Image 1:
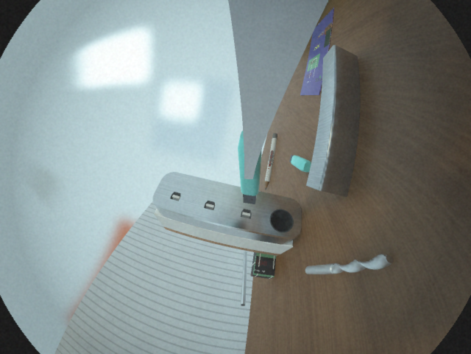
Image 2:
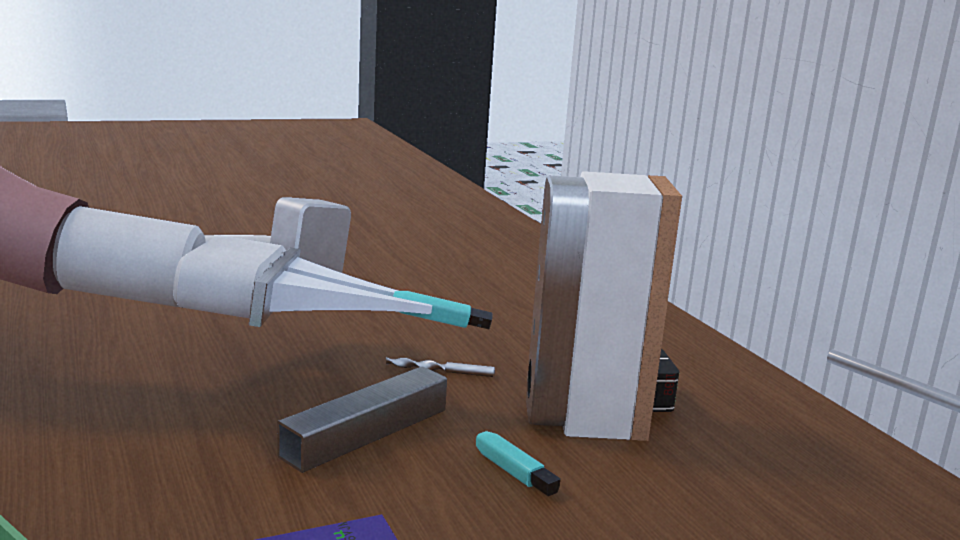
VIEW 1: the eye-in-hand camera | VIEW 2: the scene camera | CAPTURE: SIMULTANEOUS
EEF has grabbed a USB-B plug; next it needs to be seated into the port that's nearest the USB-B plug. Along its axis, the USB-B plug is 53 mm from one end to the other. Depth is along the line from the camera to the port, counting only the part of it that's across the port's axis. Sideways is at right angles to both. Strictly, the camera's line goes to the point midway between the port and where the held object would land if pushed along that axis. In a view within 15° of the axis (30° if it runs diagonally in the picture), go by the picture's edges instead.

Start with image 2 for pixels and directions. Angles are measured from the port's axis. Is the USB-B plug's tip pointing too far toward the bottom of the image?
Yes
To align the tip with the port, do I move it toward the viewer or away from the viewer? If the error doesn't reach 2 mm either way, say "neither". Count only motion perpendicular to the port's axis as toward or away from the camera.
neither
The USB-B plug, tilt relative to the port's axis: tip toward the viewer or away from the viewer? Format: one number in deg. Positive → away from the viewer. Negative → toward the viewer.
5
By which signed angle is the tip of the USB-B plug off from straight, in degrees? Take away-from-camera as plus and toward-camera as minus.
+5°
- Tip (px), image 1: (250, 199)
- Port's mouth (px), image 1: (246, 213)
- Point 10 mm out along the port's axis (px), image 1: (248, 208)
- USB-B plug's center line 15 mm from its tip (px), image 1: (250, 186)
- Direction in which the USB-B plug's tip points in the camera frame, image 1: [0.07, 0.64, 0.77]
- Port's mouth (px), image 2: (534, 326)
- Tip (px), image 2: (490, 322)
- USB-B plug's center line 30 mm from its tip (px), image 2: (435, 309)
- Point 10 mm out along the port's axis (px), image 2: (515, 325)
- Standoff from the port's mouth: 23.1 mm
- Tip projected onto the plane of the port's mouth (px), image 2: (534, 324)
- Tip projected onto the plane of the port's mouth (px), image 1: (244, 213)
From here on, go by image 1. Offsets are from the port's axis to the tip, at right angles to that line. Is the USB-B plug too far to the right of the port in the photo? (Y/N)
N
